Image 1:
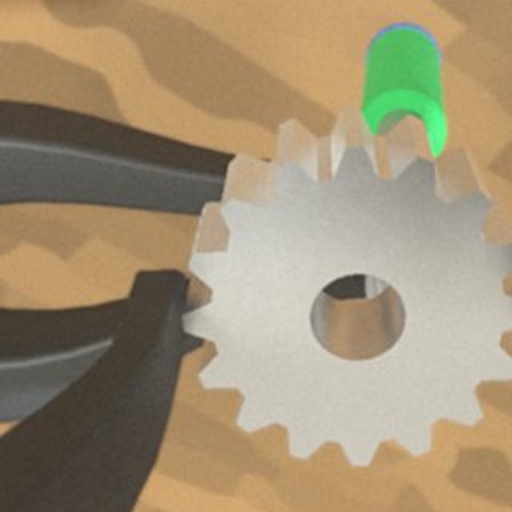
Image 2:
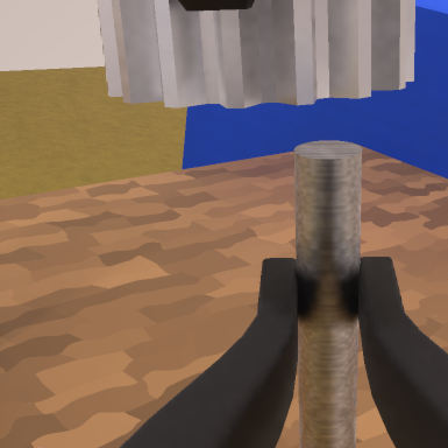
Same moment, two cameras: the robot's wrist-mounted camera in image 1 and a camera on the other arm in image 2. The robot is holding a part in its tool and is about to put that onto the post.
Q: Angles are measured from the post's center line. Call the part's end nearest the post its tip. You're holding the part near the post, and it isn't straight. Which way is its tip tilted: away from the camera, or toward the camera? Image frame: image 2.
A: toward

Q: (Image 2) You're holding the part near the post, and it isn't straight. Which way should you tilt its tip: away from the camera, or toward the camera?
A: away

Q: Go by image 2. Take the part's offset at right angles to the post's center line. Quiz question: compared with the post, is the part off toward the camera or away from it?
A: Toward it

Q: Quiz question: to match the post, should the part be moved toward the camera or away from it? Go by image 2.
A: Away from it

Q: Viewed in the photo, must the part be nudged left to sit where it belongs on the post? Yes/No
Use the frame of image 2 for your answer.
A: No

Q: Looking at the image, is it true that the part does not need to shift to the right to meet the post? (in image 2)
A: No
